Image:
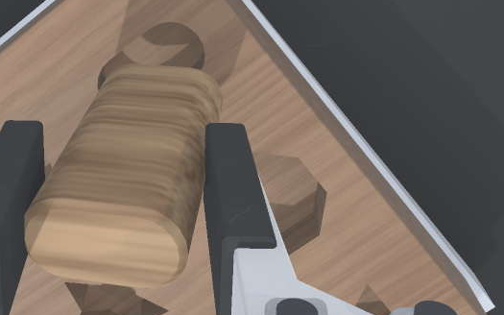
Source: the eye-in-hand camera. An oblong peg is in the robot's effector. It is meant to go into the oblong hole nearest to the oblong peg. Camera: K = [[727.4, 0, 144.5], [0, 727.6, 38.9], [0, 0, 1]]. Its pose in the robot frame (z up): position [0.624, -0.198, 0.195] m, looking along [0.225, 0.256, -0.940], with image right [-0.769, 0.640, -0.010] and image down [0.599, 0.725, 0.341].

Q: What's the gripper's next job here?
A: Tilt the oblong peg's back end 6° right and 8° closer to the camera, pivoting on its leading end. Roll it 40° counterclockwise, as seen from its back end. Move the oblong peg 4 mm left and 3 mm closer to the camera. Then push it straight in.
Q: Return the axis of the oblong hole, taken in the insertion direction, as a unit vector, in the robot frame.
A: [0.00, 0.11, -0.99]
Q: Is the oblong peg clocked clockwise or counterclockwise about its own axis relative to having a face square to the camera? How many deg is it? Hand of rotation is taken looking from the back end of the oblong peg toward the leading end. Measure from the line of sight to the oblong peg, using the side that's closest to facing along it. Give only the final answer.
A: 20° counterclockwise
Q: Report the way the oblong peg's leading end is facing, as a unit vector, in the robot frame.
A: [-0.17, 0.10, -0.98]
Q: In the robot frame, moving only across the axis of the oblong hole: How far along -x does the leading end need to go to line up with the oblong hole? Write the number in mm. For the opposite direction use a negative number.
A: 0
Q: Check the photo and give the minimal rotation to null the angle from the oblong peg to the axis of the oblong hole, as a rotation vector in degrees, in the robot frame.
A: [0, -10, -1]
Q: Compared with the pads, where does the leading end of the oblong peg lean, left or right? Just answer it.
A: Right
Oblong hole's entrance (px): (150, 70)
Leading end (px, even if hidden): (163, 94)
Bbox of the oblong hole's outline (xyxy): [97, 22, 204, 117]
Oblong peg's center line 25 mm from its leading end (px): (140, 149)
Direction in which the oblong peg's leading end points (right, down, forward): [0.20, -0.36, 0.91]
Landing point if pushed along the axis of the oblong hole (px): (164, 85)
